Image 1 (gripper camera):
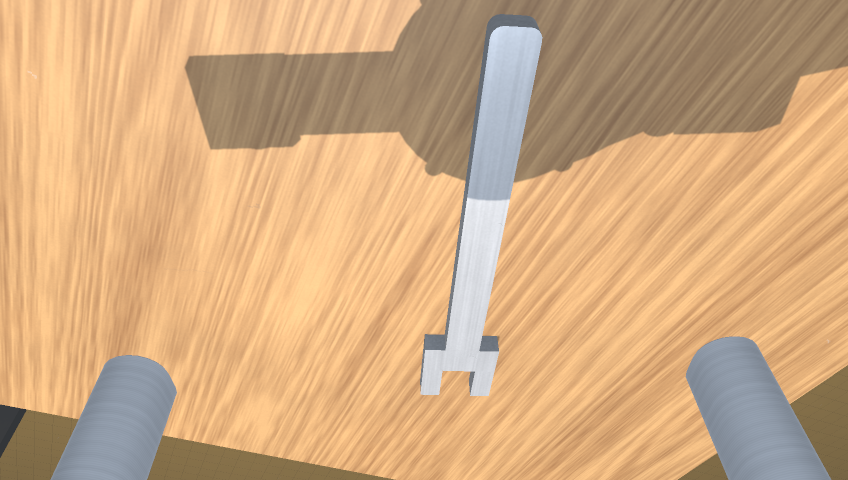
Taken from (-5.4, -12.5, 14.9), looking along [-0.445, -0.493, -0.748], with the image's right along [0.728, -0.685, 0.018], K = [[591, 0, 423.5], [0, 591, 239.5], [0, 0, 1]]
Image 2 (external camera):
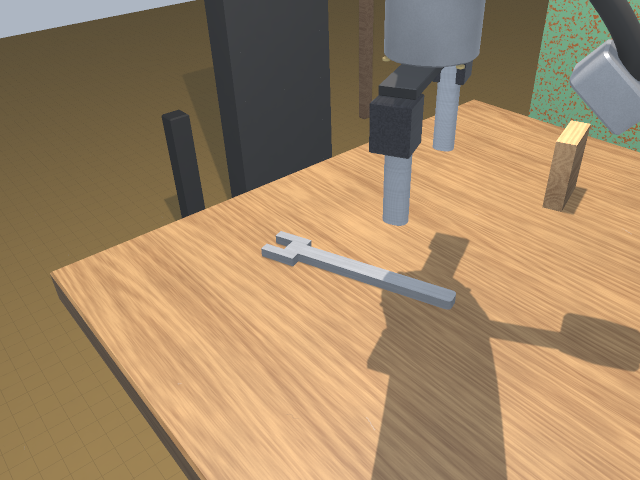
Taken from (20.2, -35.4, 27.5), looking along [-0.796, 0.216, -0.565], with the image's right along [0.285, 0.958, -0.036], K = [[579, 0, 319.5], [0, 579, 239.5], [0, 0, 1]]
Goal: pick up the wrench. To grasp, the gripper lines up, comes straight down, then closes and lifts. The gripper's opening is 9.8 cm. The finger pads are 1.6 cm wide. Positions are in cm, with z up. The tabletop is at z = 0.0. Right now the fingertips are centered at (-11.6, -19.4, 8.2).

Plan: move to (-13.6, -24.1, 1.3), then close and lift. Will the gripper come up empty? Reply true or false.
true
